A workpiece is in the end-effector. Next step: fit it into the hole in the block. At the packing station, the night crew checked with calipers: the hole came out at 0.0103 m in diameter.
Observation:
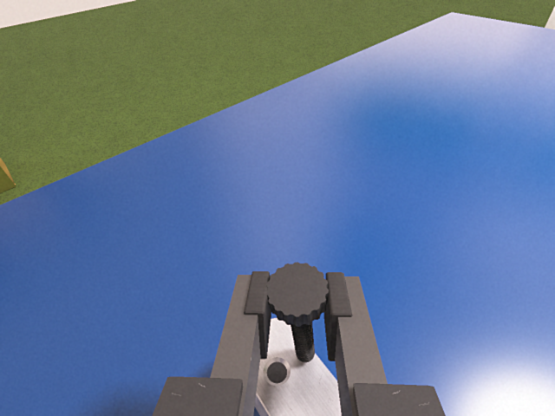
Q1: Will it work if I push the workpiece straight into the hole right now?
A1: Not yet. Tilt the workpiece's upper end 4° to the right, pivoting on its tip. Move the workpiece 14.6 mm to the left and 7.1 mm toward the viewer. Then push it straight in.

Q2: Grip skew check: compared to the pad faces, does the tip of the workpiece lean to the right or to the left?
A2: right
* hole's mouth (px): (276, 371)
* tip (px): (305, 353)
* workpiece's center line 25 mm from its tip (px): (302, 330)
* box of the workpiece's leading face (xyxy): [295, 343, 314, 362]
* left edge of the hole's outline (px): (266, 371)
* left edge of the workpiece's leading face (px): (295, 353)
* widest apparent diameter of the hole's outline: 22 px
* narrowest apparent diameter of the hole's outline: 20 px
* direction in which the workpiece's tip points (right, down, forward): [0.11, 0.72, 0.68]
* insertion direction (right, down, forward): [0.04, 0.72, 0.69]
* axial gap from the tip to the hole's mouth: 3.9 mm
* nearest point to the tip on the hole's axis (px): (276, 368)
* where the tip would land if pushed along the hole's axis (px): (305, 356)
